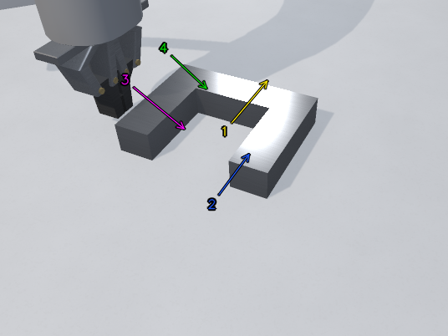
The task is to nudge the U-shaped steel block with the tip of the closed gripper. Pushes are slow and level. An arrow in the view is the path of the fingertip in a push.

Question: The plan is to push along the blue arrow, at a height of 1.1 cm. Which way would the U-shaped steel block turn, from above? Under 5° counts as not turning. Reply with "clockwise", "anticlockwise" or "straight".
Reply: anticlockwise

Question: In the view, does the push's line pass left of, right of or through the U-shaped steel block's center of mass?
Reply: Right of it

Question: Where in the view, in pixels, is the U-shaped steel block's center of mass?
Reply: (225, 117)

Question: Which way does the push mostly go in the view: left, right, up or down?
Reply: up

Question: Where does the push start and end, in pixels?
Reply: From (218, 194) to (248, 154)
